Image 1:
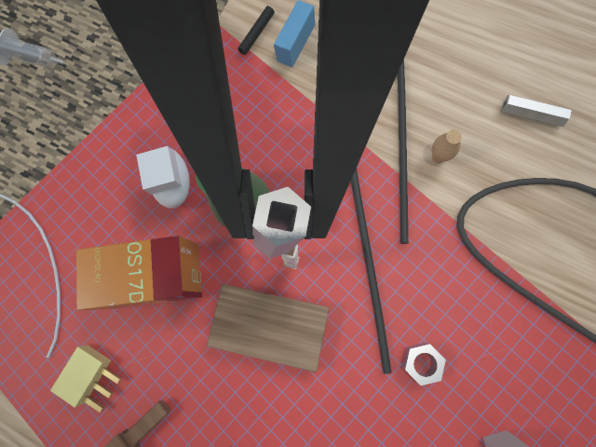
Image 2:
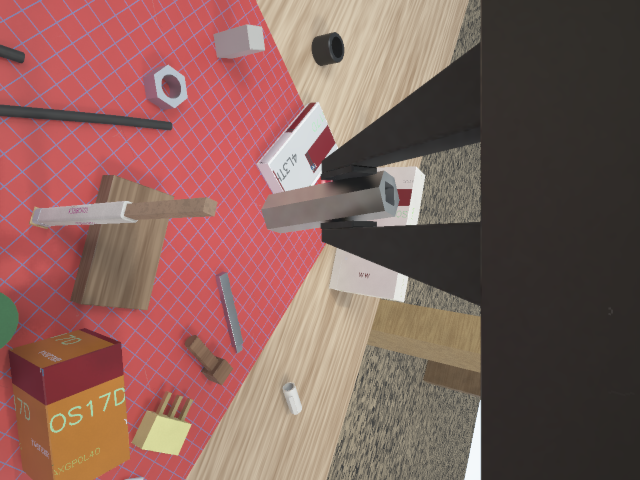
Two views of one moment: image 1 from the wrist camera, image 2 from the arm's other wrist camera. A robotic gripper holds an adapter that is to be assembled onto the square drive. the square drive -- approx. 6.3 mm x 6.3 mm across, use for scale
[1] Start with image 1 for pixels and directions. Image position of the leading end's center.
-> (273, 238)
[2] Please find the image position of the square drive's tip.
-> (286, 236)
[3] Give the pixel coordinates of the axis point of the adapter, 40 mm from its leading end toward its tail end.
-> (280, 221)
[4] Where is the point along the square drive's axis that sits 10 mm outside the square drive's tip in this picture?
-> (285, 232)
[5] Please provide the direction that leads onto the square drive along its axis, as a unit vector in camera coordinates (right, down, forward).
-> [0.00, 0.17, 0.99]
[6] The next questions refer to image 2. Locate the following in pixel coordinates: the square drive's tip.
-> (210, 206)
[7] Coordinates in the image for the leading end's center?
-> (273, 214)
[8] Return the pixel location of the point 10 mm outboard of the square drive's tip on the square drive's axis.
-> (227, 205)
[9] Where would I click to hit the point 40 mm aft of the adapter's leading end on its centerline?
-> (368, 197)
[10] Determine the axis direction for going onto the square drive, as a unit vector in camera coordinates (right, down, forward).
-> [-0.83, 0.00, 0.56]
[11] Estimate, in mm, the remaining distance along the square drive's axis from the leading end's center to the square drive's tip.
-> 29.5 mm
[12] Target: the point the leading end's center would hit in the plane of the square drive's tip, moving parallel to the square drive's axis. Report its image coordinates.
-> (219, 216)
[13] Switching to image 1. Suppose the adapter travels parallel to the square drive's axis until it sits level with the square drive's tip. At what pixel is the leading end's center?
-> (277, 247)
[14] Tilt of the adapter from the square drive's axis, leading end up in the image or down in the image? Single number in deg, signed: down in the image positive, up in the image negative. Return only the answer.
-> -1
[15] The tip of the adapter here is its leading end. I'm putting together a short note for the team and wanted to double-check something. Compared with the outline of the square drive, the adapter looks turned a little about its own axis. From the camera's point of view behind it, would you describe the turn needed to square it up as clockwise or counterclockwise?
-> Clockwise
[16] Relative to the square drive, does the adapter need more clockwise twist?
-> Yes.
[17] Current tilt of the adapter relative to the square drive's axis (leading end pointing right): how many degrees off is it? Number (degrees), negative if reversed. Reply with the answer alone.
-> -6
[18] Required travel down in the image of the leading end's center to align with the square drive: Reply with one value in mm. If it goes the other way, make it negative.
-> -4.9
